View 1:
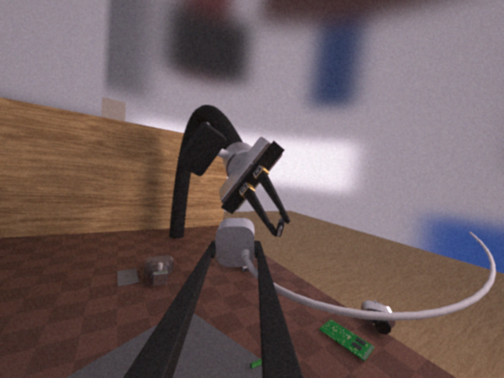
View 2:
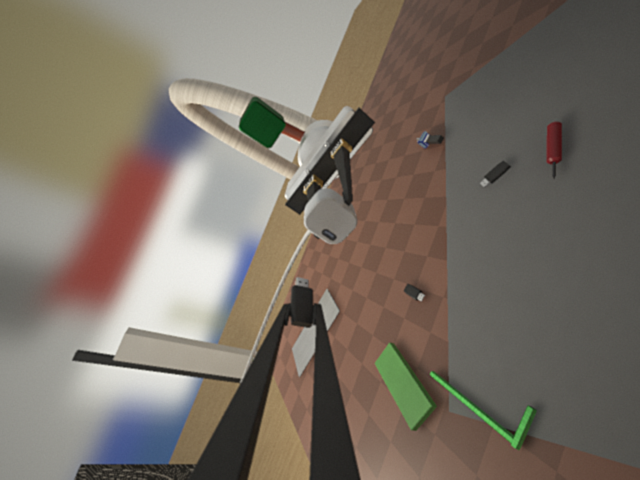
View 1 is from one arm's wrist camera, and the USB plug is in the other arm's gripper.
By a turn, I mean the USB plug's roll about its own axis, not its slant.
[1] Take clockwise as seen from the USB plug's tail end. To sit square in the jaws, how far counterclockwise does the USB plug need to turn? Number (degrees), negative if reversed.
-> 24
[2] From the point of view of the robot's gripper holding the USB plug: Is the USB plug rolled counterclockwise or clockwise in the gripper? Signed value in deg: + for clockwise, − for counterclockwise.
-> 24
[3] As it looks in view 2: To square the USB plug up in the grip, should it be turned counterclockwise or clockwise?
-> counterclockwise
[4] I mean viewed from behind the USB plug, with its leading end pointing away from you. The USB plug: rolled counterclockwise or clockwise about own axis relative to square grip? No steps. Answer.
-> clockwise
